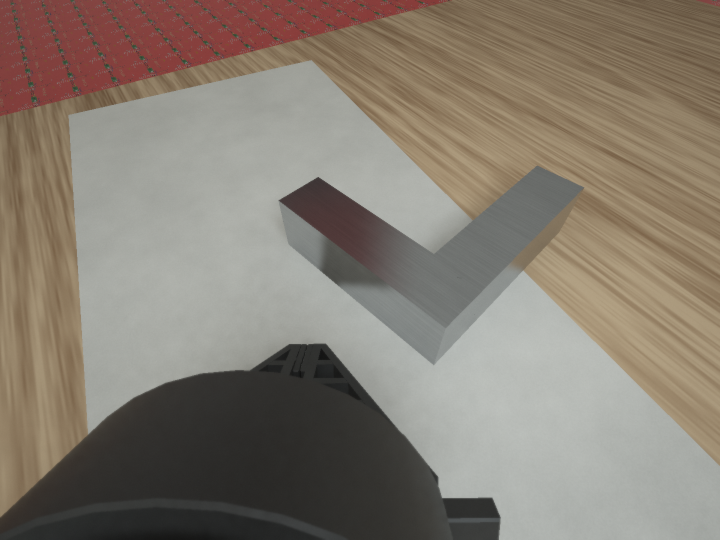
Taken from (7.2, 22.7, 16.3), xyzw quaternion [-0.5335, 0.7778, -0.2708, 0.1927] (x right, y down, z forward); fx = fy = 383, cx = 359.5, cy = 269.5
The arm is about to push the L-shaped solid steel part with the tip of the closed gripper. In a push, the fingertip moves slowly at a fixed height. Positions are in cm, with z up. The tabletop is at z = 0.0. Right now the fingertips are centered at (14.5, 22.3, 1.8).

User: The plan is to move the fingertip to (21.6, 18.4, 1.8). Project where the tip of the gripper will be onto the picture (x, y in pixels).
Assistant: (341, 221)

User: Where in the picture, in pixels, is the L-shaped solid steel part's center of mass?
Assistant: (434, 252)

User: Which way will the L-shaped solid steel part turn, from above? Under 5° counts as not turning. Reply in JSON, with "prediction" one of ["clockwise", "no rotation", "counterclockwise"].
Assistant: {"prediction": "clockwise"}

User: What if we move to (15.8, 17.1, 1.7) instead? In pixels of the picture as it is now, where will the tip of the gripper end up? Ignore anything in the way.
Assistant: (409, 300)

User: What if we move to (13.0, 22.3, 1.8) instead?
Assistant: (319, 394)

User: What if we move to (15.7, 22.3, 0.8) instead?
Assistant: (304, 347)

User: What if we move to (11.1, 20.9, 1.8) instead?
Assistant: (371, 427)
